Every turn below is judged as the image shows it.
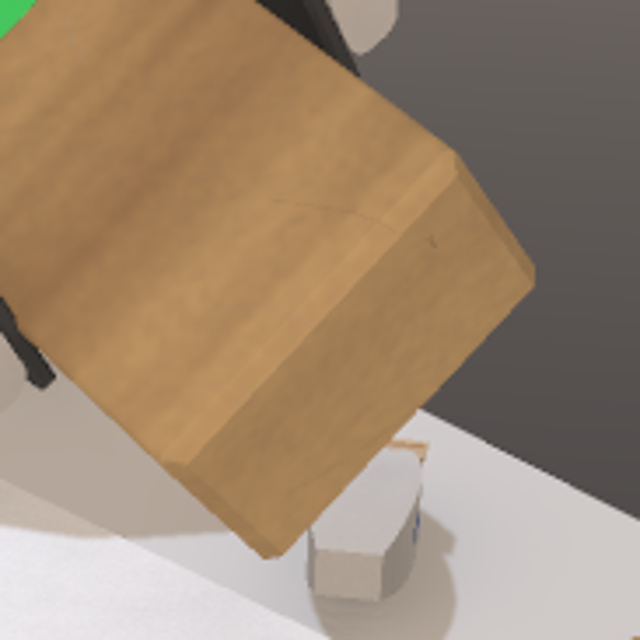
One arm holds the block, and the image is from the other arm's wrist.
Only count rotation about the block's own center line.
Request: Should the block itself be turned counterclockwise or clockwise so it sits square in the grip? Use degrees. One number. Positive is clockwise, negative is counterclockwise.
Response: 9
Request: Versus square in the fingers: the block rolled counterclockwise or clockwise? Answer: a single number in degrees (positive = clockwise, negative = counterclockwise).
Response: -9
